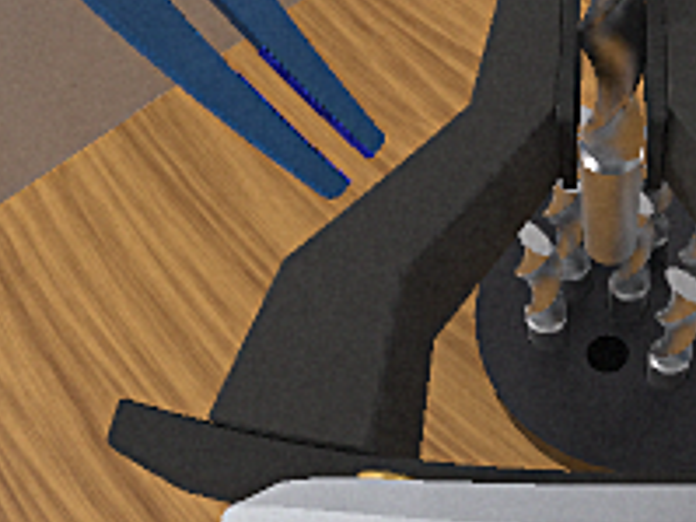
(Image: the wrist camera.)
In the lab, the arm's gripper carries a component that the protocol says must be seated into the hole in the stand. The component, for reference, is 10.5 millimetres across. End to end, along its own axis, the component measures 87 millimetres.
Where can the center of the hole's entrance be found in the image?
(607, 354)

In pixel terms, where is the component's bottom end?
(610, 243)

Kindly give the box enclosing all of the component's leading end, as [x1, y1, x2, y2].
[589, 225, 631, 261]

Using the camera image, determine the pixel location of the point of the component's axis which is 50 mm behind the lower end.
(612, 110)

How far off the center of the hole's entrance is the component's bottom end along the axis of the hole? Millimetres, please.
Can't tell exactly at this size: probably 51 to 77 mm. A closer look would settle it.

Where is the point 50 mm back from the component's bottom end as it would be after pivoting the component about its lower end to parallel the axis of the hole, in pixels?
(612, 110)

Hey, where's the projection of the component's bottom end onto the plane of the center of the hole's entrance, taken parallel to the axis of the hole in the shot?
(608, 348)

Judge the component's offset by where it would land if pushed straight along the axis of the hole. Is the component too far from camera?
Yes

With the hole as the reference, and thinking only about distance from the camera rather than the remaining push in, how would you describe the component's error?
Further from the camera than the target
